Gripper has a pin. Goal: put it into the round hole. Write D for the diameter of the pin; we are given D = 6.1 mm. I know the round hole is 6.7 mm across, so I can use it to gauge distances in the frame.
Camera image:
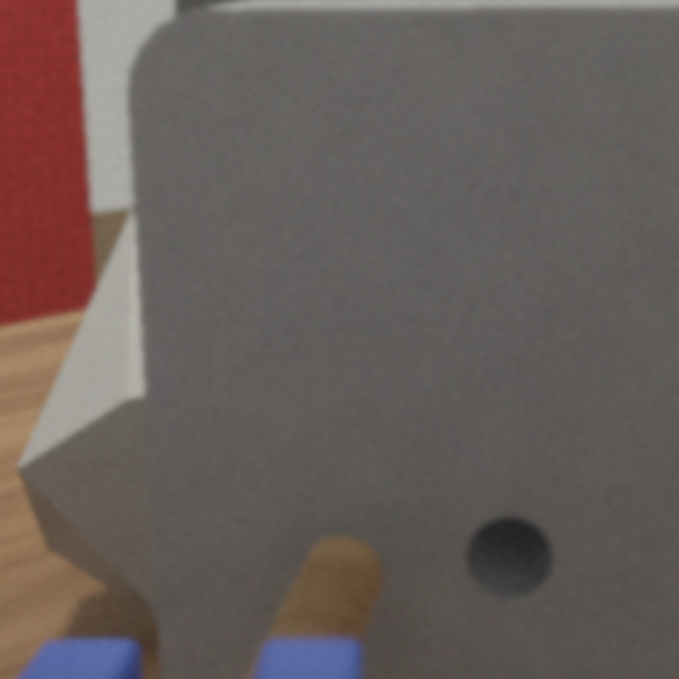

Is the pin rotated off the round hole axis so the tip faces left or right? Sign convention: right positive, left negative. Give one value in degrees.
6
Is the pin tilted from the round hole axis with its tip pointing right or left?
Right
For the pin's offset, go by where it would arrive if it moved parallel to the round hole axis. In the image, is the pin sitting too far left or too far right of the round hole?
Left
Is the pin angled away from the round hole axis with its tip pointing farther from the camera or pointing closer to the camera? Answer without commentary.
Closer
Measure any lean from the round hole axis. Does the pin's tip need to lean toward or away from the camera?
It needs to lean away from the camera.
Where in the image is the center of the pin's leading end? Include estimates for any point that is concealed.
[347, 567]
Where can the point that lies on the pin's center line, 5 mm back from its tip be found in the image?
[329, 605]
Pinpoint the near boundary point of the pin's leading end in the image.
[350, 540]
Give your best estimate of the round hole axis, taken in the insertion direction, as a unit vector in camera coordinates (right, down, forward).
[0.02, -0.17, 0.99]
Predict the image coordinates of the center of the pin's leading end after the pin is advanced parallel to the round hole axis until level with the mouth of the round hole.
[350, 554]
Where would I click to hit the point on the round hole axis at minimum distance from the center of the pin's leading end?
[509, 571]
